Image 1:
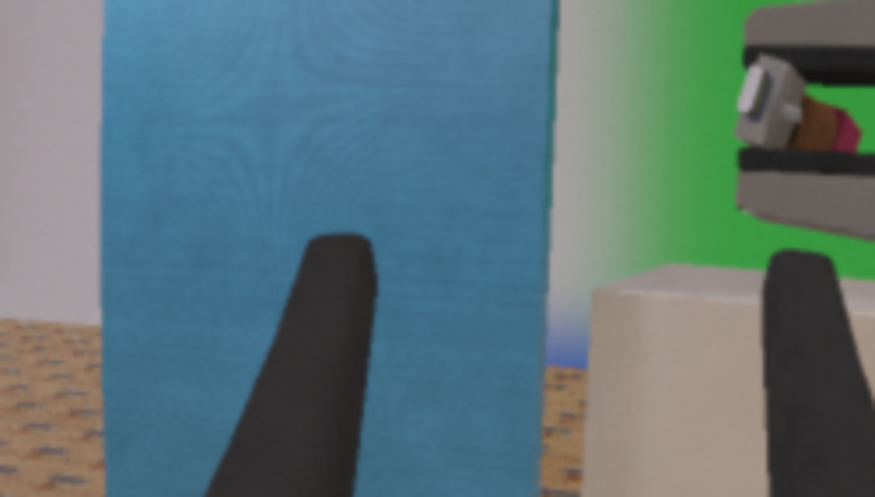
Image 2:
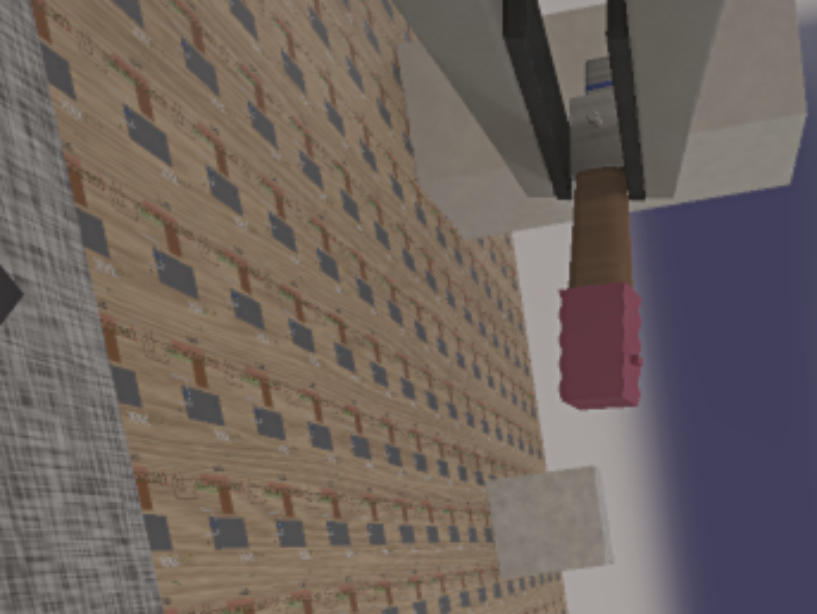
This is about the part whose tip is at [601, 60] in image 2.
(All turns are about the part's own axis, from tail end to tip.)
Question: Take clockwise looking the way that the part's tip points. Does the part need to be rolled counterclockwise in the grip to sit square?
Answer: No
